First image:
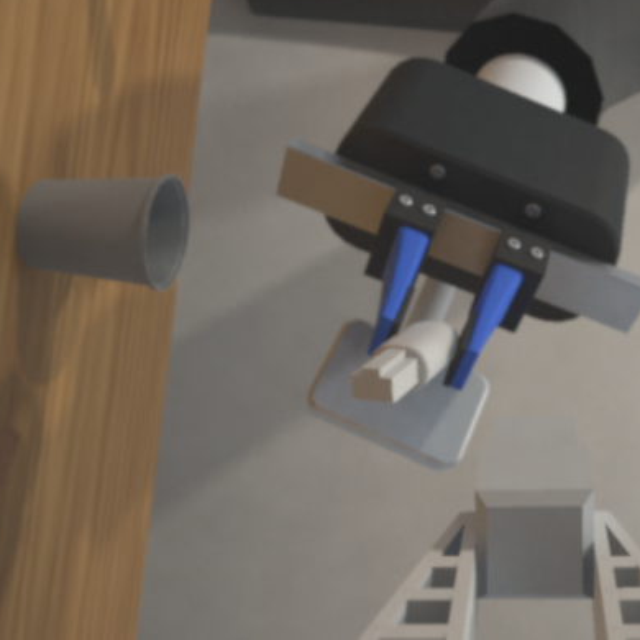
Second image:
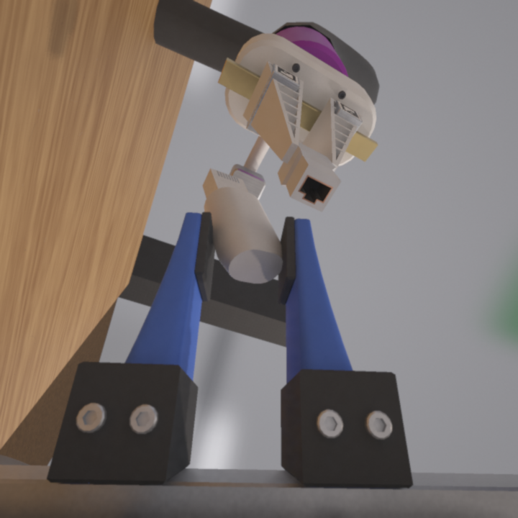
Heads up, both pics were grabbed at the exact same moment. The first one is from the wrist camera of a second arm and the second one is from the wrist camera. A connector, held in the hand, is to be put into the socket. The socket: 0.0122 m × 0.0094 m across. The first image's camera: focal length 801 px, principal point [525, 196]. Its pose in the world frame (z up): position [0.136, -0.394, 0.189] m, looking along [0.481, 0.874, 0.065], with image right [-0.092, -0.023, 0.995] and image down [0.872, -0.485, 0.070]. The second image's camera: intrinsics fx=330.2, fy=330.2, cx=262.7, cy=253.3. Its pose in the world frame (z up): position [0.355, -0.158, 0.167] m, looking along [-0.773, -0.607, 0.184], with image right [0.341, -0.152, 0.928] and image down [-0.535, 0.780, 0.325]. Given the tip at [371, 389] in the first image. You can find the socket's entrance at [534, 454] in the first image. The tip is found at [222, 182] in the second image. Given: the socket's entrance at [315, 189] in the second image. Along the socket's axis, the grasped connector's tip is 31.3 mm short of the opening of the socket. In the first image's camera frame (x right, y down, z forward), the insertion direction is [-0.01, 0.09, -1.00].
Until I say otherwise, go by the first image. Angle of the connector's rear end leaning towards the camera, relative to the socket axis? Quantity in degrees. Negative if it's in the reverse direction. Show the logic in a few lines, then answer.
Tip at [371, 389]
30 mm back along its center line: [421, 349]
If it were straight, that would be at [392, 355]
The difference has a component of 14.8 px closer to the camera
At about 3.38 px/mm, that's 14.8 / 3.38 = 4.4 mm
Its rear end leans asin(4.4 / 30) = 8° that way, so its tip points farther from the camera
Answer: 8
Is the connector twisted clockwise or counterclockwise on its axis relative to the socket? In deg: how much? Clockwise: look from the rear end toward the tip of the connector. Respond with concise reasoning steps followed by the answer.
Across its tip, its midline runs from [370, 372] to [372, 405]
Matched to the socket, that would run from [371, 372] to [372, 405]
So it's rolled about 1° clockwise
Answer: clockwise, 1°
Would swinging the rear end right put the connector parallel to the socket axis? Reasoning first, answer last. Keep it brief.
Tip at [371, 389]
30 mm back along its center line: [421, 349]
If it were straight, that would be at [392, 355]
The difference has a component of 26.7 px right
At about 3.47 px/mm, that's 26.7 / 3.47 = 7.7 mm
Its rear end leans asin(7.7 / 30) = 15° that way, so its tip points left
Answer: no
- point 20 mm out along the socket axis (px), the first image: [534, 420]
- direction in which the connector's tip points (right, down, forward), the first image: [-0.30, 0.15, -0.94]
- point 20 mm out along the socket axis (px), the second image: [325, 207]
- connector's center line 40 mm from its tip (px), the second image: [255, 263]
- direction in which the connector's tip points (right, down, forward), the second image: [-0.29, -0.65, 0.71]
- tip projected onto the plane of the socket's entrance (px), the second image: [225, 156]
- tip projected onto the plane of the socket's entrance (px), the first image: [342, 437]
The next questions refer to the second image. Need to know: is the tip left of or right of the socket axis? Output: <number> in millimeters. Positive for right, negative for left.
-32.9
